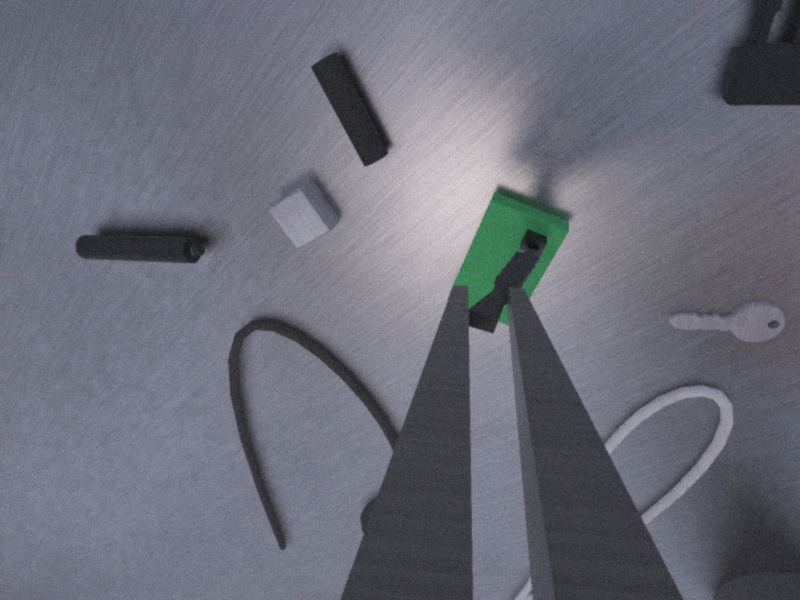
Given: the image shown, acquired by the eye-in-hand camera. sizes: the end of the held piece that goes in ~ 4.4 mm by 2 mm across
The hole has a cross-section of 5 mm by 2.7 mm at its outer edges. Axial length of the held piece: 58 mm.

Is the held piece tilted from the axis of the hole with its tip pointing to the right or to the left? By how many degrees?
12° right
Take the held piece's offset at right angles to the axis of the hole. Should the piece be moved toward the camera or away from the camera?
toward the camera
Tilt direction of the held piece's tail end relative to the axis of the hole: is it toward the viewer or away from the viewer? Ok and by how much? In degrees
4° toward
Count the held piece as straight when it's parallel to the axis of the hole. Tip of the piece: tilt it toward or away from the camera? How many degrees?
Toward, 4°
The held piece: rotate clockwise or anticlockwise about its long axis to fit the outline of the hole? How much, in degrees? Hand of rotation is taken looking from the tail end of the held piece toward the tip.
17° clockwise
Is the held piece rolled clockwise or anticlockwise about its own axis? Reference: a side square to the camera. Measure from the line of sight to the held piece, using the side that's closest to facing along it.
anticlockwise
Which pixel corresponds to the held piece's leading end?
x=531, y=250
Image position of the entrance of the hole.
x=533, y=246
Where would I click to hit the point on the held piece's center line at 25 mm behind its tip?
x=512, y=276
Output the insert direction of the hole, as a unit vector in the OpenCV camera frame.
[0.27, -0.54, 0.80]
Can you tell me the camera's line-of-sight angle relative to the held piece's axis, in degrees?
26
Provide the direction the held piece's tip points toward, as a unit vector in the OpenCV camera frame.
[0.47, -0.44, 0.76]
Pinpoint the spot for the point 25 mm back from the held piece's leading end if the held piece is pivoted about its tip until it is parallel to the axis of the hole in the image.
x=527, y=283
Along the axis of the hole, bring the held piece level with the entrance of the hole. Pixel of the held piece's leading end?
x=531, y=249
